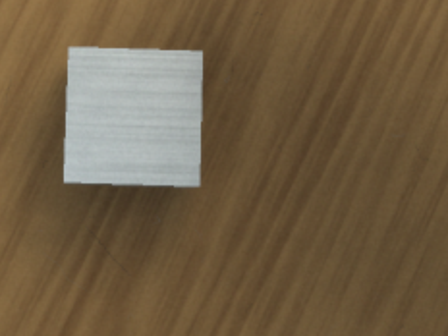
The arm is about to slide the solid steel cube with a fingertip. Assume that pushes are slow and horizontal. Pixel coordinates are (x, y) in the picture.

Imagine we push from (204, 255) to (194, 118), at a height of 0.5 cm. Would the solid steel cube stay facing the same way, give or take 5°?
No.

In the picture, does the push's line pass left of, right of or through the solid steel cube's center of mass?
Right of it

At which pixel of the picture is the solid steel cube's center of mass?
(132, 120)

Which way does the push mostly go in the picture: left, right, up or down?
up
